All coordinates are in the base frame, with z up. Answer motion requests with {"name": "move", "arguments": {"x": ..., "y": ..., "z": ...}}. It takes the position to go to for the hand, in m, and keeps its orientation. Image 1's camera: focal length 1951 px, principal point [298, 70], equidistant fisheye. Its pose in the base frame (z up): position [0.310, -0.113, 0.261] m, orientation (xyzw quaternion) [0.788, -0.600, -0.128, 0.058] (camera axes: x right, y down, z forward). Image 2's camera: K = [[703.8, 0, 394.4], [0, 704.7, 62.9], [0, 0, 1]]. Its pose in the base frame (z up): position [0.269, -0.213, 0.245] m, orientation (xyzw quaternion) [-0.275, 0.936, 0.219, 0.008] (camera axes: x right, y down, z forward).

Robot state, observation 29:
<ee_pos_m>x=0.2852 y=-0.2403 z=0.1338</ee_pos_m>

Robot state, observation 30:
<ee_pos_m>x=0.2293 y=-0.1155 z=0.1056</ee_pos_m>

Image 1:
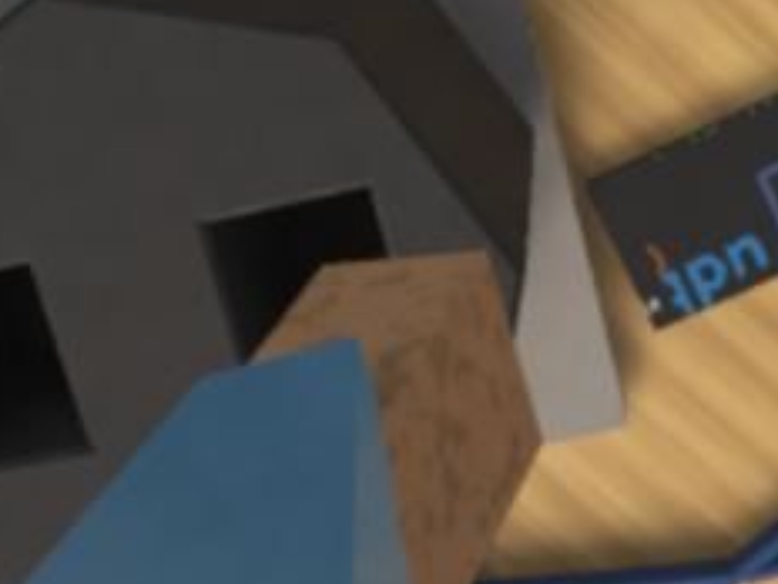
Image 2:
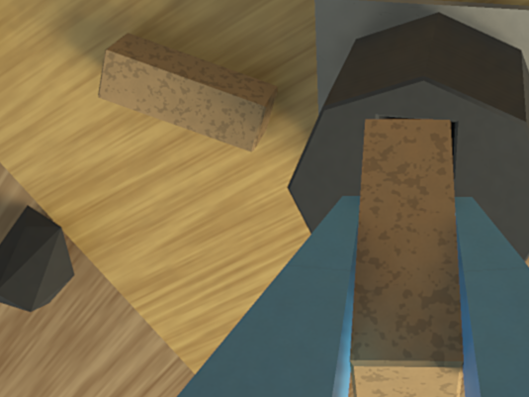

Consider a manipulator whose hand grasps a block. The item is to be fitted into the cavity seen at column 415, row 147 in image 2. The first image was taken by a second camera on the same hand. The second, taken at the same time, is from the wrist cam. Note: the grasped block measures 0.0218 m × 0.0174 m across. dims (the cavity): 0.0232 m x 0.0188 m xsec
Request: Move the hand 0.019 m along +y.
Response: {"name": "move", "arguments": {"x": 0.2293, "y": -0.0965, "z": 0.1056}}
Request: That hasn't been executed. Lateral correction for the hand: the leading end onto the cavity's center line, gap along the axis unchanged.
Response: {"name": "move", "arguments": {"x": 0.2213, "y": -0.1021, "z": 0.1056}}
